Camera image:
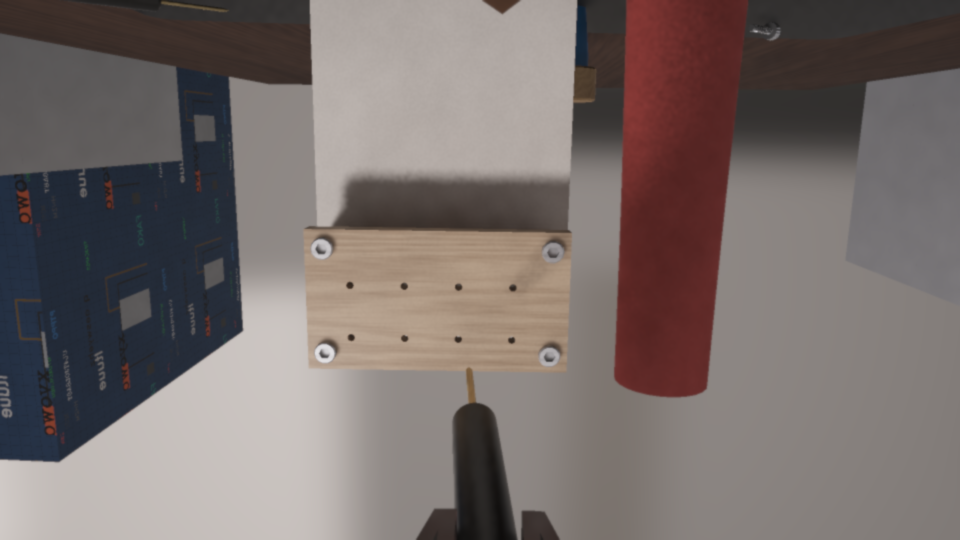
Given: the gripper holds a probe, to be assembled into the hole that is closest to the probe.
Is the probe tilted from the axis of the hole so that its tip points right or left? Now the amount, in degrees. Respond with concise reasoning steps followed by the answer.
Tip at (468, 367)
50 mm back along its center line: (477, 455)
If it were straight, that would be at (462, 454)
The difference has a component of 14.9 px right
At about 5.15 px/mm, that's 14.9 / 5.15 = 2.9 mm
Its back end leans asin(2.9 / 50) = 3° that way, so its tip points left
=> Left, 3 degrees
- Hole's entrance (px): (458, 339)
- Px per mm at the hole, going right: 3.3
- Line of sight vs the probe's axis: 20 degrees
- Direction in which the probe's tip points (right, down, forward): [-0.05, -0.20, 0.98]
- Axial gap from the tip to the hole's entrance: 24.6 mm
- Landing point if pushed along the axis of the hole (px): (470, 339)
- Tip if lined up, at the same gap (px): (454, 366)
